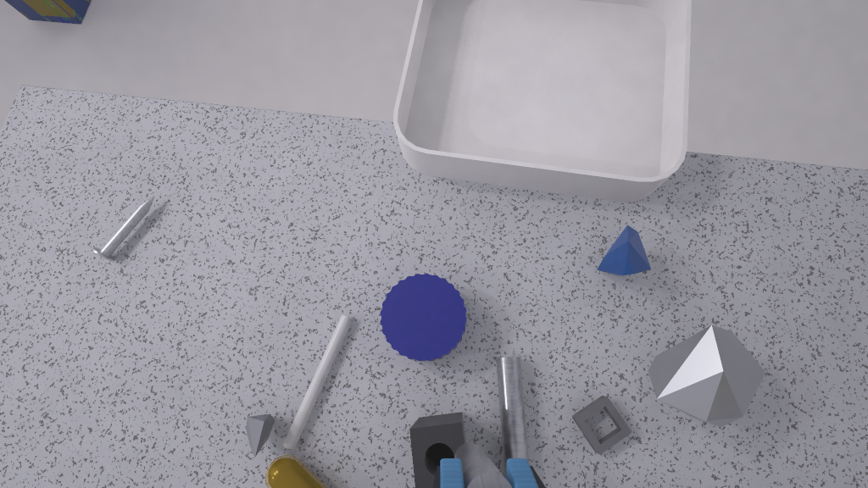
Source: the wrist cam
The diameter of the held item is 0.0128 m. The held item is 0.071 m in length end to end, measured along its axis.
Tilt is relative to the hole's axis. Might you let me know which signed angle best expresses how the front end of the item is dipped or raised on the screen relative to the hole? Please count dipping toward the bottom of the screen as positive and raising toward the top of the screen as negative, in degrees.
+4°
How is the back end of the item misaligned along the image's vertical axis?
Tilted up
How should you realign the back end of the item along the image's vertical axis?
Tilt it down
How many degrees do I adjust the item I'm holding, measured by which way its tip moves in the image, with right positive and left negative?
3°
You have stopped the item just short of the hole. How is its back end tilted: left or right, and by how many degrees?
Right, 3°
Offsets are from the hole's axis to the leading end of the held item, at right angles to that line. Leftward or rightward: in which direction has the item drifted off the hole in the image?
Rightward
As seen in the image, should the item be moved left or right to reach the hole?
Left
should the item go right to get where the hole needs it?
no
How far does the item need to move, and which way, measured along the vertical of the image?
2.0 mm toward the bottom
